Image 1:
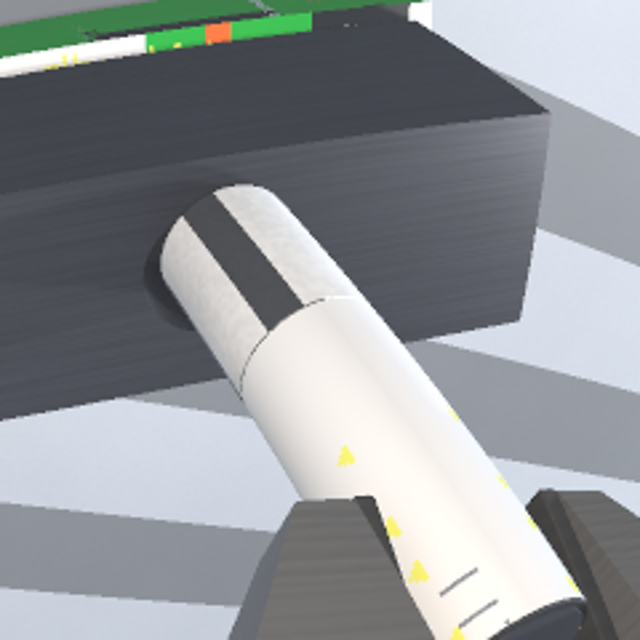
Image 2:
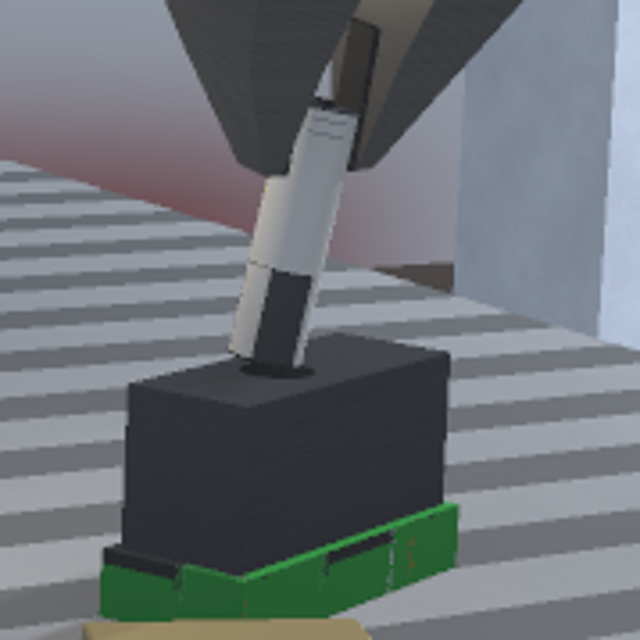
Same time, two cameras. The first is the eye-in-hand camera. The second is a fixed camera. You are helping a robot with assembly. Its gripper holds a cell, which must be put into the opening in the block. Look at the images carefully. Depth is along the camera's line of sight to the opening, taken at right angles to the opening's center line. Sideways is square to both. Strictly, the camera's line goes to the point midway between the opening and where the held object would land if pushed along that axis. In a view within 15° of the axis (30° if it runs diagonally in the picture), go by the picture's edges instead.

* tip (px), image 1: (223, 242)
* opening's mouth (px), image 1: (212, 271)
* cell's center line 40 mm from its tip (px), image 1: (443, 557)
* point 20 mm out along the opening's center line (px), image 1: (279, 390)
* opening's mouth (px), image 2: (277, 370)
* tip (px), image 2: (263, 359)
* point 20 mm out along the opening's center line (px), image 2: (282, 266)
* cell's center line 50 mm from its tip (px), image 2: (322, 105)
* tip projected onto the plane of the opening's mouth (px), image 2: (263, 366)
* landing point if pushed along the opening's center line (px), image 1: (219, 236)
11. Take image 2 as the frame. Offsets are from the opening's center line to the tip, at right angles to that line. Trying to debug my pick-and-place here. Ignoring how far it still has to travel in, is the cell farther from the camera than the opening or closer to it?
Farther
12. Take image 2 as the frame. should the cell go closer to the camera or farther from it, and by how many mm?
closer to the camera, 3 mm
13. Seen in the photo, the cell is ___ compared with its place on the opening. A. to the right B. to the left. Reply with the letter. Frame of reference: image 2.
B
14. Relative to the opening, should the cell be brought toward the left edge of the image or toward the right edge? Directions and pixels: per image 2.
It should be brought toward the right edge.
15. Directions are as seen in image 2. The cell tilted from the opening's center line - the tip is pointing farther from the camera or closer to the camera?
closer
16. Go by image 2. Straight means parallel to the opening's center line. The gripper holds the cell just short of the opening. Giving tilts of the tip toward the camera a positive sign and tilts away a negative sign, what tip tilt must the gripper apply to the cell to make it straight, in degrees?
-3°
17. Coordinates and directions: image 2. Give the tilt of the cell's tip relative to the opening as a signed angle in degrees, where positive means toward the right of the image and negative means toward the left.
-10°
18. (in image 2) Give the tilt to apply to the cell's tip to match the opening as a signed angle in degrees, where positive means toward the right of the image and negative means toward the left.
+10°
